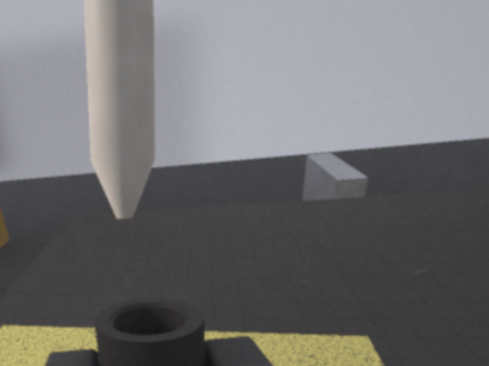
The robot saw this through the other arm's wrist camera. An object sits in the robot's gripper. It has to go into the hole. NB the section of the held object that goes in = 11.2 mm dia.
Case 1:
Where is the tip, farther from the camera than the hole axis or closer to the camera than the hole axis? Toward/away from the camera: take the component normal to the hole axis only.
Closer

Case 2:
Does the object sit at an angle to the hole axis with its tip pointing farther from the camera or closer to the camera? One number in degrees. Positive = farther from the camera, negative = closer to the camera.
-5

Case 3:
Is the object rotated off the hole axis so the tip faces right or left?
Left

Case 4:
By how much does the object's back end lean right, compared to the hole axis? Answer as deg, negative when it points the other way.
3
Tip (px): (124, 218)
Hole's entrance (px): (148, 317)
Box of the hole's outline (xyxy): [112, 303, 185, 333]
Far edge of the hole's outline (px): (147, 303)
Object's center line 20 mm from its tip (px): (121, 98)
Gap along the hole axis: 20.4 mm
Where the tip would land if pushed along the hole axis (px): (132, 322)
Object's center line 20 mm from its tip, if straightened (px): (115, 96)
